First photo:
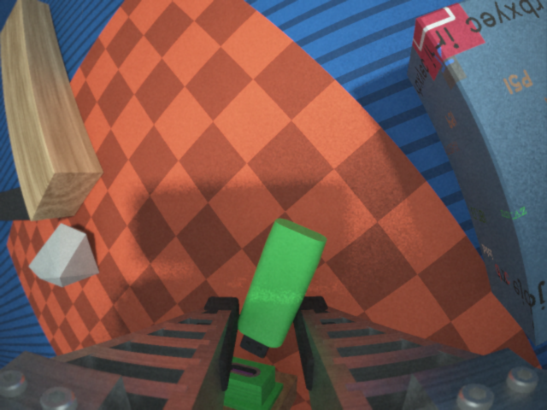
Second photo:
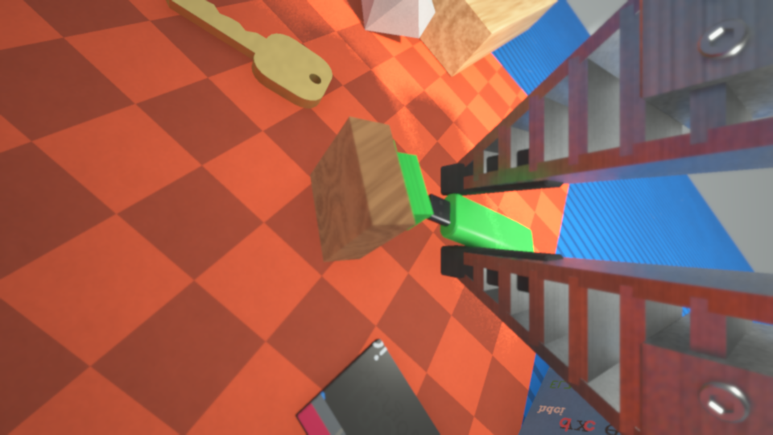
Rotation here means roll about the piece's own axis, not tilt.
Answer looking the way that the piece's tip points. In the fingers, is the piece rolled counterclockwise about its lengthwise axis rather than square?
no
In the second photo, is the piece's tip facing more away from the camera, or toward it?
toward
